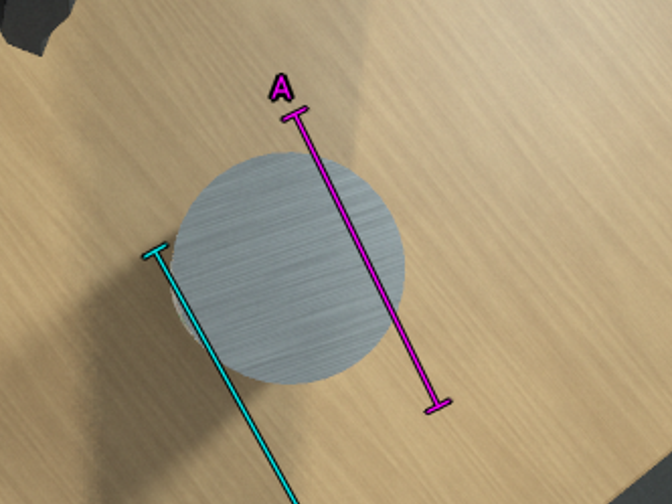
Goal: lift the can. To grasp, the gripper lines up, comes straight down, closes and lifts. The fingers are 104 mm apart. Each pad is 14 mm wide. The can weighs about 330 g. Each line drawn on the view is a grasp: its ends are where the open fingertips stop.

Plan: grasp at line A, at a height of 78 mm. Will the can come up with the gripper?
No.
